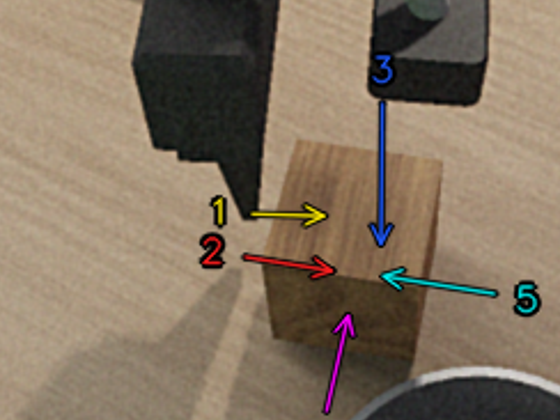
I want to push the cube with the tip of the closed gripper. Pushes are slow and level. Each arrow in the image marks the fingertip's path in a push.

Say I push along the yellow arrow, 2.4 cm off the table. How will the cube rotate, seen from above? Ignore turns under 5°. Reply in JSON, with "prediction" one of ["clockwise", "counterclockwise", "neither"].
{"prediction": "clockwise"}
